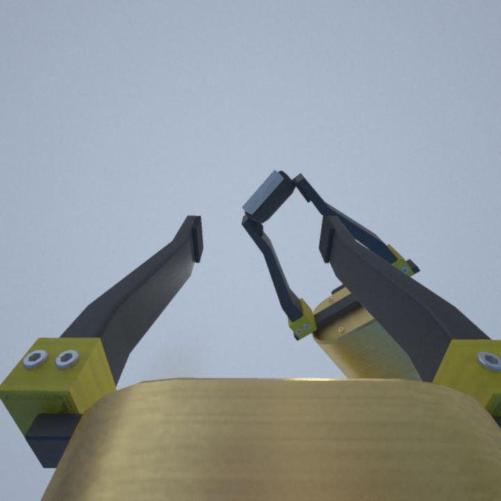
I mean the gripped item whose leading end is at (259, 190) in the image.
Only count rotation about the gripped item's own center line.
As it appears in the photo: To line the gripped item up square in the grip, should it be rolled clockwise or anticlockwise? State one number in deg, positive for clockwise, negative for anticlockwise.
+12
